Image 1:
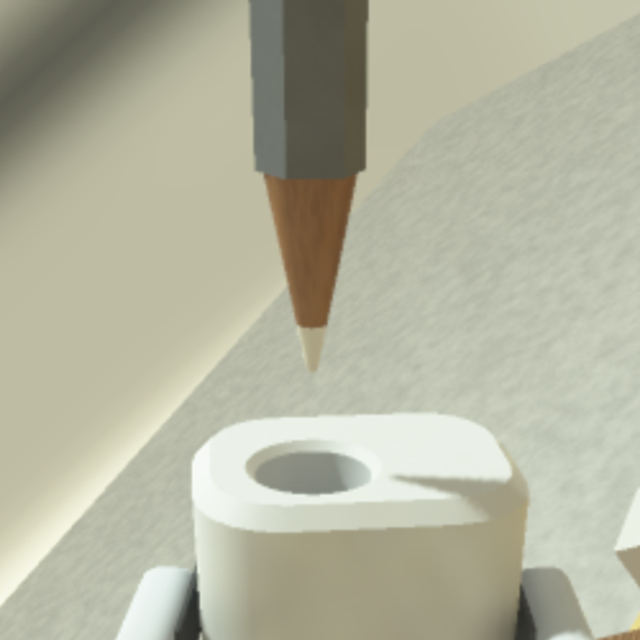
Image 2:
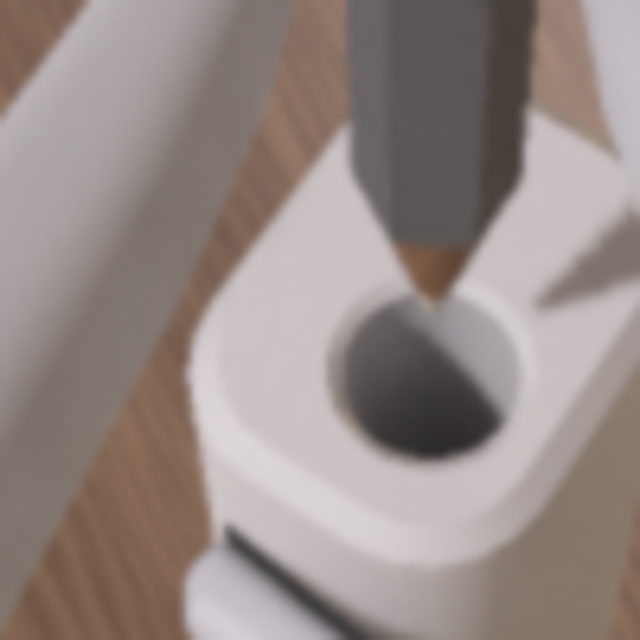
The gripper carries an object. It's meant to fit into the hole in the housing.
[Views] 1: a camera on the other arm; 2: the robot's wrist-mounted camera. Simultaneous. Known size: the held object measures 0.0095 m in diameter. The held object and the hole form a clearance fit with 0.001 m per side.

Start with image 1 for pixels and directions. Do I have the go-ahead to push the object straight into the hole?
Yes. It's lined up and straight, so guide it straight in.
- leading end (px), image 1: (312, 370)
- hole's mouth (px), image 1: (313, 465)
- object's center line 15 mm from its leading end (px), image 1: (310, 202)
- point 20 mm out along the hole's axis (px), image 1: (311, 256)
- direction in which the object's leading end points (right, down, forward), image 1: [-0.01, 0.86, 0.52]
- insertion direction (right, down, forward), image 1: [-0.01, 0.86, 0.52]
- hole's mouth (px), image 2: (431, 369)
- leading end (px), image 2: (432, 307)
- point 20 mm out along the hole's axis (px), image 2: (434, 234)
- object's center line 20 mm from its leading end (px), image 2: (437, 158)
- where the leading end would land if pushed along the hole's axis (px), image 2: (431, 369)
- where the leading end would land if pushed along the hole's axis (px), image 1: (313, 465)
